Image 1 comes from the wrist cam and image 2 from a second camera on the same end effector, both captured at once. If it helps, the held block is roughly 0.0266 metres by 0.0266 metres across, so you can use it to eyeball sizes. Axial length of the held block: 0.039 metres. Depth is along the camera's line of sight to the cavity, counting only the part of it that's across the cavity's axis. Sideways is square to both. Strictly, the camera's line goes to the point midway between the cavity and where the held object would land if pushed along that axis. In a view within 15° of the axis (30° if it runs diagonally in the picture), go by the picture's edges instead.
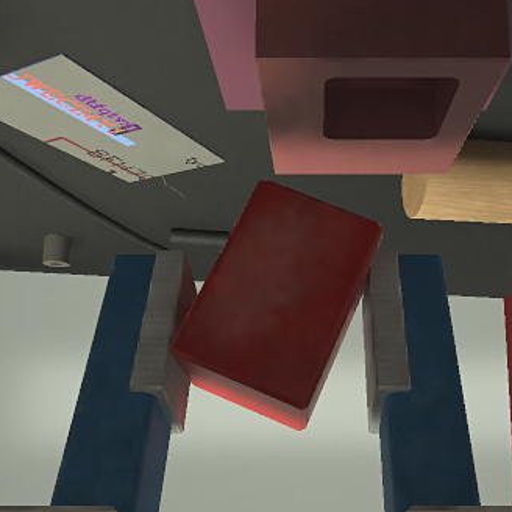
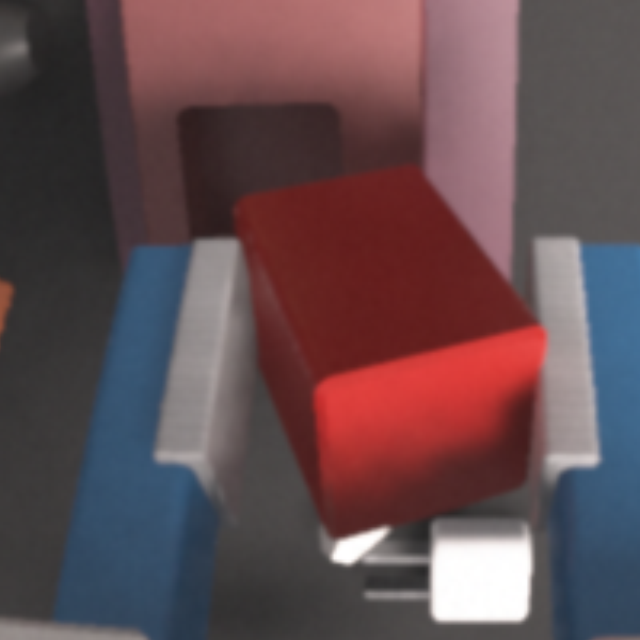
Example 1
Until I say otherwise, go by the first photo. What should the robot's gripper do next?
Tilt the held block's rear end 22° right and 13° to the far side, pivoting on its leading end. Move the held block 14.7 mm right and 1.8 mm to the far side. Then push it straight in.
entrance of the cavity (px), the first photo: (385, 111)
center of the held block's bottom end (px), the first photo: (319, 230)
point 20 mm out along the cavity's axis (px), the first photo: (387, 196)
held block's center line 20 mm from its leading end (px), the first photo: (281, 311)
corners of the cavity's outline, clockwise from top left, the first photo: (324, 77), (462, 77), (435, 139), (323, 139)
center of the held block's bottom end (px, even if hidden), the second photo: (331, 257)
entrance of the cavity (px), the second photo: (262, 182)
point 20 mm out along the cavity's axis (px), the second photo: (239, 230)
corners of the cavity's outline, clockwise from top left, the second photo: (174, 106), (340, 102), (347, 256), (192, 257)
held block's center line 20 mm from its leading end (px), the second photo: (379, 344)
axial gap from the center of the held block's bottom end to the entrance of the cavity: 27.9 mm
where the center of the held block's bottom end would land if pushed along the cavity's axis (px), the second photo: (349, 186)
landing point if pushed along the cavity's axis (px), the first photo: (319, 109)
